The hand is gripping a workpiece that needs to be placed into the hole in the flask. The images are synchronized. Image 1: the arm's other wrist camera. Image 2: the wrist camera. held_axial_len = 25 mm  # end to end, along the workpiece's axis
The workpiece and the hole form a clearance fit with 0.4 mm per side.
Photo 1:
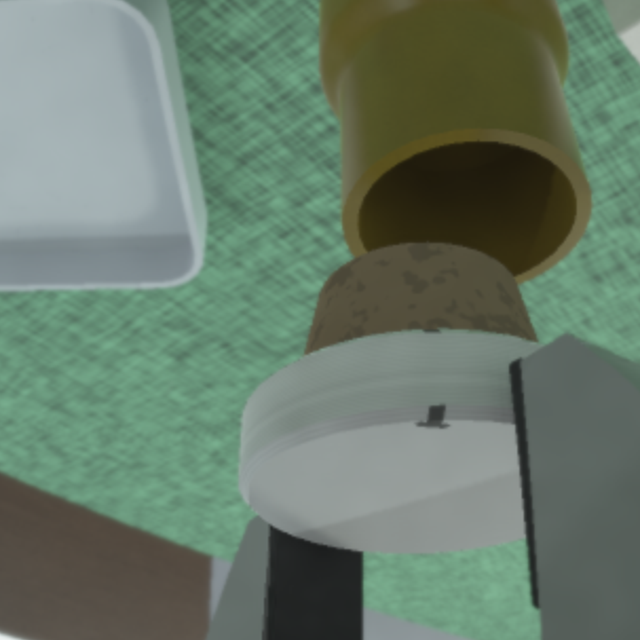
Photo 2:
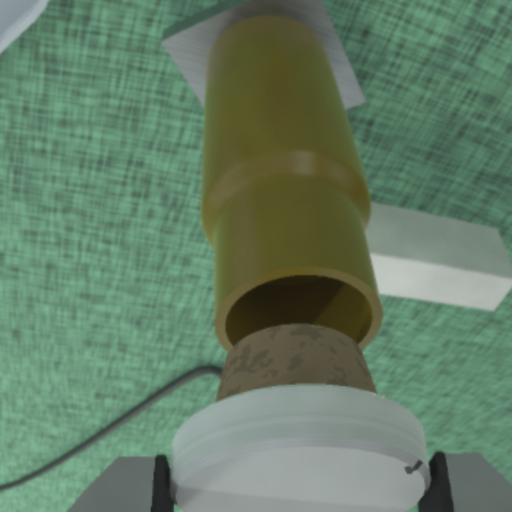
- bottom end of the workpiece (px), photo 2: [294, 366]
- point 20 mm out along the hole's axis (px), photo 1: [484, 347]

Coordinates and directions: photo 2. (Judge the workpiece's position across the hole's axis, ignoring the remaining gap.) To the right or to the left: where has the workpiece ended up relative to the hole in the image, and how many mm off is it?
To the left, 1.7 mm
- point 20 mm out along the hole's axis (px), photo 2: [308, 412]
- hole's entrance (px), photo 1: [468, 221]
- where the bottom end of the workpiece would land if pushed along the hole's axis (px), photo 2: [288, 300]
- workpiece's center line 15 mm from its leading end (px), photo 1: [424, 416]
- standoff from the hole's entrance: 15.1 mm

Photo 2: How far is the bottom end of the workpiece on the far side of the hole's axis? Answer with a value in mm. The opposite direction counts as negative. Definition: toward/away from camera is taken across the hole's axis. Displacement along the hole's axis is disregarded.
-7.9

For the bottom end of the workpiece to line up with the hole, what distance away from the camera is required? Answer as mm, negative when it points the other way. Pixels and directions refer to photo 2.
7.9
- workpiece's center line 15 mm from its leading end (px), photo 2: [298, 444]
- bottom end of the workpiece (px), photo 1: [418, 304]
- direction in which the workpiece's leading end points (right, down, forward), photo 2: [0.00, -0.81, 0.58]
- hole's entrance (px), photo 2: [299, 325]
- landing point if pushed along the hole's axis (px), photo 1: [411, 211]

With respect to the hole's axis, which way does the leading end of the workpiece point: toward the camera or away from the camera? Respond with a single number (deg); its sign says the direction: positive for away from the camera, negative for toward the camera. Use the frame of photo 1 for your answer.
-1.6

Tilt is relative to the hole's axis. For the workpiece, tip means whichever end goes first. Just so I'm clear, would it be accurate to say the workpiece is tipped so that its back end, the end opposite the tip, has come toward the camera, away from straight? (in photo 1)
No
